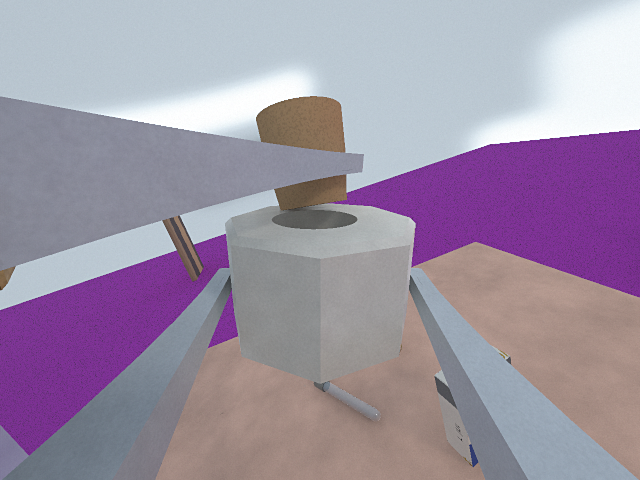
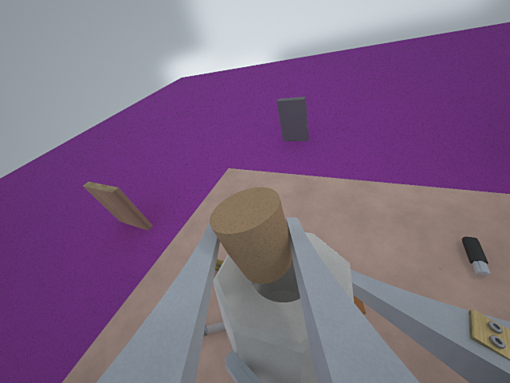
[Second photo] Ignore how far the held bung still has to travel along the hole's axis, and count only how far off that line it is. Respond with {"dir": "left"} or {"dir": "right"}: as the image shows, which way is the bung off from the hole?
{"dir": "left"}

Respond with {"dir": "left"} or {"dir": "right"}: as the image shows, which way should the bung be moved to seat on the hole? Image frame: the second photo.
{"dir": "right"}

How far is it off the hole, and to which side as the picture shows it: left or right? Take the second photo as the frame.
7.0 mm to the left

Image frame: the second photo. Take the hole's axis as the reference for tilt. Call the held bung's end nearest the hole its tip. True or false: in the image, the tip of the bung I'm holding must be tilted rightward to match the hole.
False

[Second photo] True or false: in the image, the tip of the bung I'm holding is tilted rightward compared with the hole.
True

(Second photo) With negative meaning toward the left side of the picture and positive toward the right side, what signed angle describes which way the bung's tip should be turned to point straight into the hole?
-14°

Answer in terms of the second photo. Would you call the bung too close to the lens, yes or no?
No

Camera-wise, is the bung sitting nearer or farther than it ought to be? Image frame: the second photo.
farther
